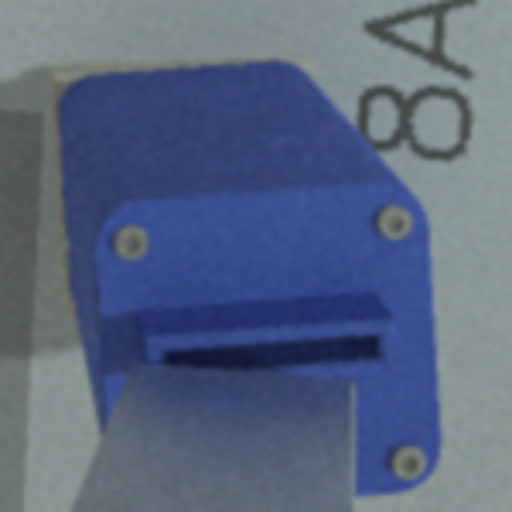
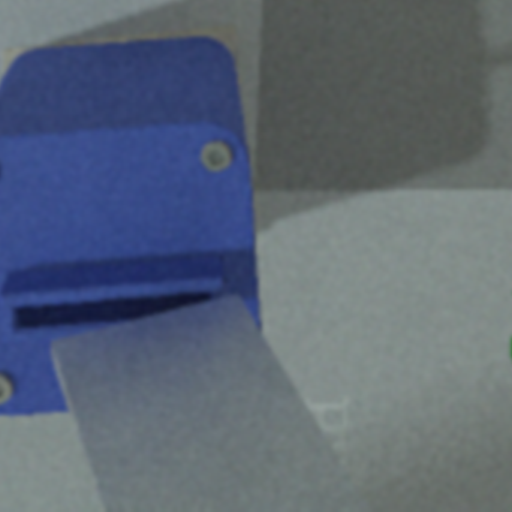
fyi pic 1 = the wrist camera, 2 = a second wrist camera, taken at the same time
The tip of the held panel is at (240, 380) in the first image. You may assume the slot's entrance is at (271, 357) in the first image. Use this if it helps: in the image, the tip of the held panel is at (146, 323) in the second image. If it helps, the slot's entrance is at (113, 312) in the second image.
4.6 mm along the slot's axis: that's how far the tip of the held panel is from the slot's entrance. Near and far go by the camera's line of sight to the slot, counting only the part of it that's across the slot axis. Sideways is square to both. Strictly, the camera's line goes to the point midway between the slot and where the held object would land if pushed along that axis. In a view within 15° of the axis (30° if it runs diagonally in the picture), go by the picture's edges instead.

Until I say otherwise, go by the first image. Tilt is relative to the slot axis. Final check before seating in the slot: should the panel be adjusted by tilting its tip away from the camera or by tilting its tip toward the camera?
It should be adjusted by tilting its tip 14.1° toward the camera.

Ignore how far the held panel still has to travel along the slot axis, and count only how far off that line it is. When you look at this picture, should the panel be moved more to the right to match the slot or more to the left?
right

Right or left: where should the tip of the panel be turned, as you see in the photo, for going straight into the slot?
left

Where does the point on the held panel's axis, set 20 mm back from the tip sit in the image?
(226, 449)

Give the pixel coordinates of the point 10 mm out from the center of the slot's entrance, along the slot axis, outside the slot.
(291, 399)

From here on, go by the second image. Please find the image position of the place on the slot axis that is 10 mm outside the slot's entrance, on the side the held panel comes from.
(108, 345)

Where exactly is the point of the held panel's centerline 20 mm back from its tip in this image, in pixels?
(187, 411)

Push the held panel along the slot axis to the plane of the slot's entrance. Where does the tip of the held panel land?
(148, 308)

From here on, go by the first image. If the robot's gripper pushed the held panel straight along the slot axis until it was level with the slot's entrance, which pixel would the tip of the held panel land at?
(233, 361)

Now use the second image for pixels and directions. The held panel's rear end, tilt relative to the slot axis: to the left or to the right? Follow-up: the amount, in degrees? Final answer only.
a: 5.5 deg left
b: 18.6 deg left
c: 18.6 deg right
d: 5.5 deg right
c

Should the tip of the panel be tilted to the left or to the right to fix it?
The tip should be tilted to the right.
